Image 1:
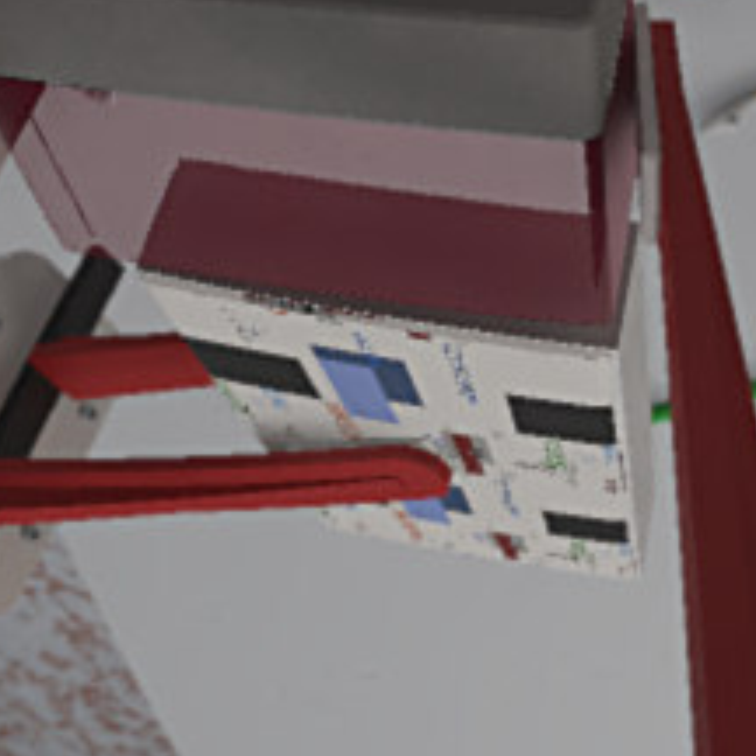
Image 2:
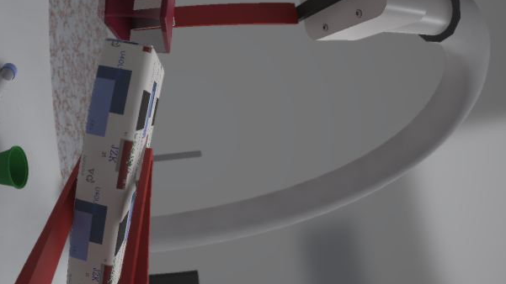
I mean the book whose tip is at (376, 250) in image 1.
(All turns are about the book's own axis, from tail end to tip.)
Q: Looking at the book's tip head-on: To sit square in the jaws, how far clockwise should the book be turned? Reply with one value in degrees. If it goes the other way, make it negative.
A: 0
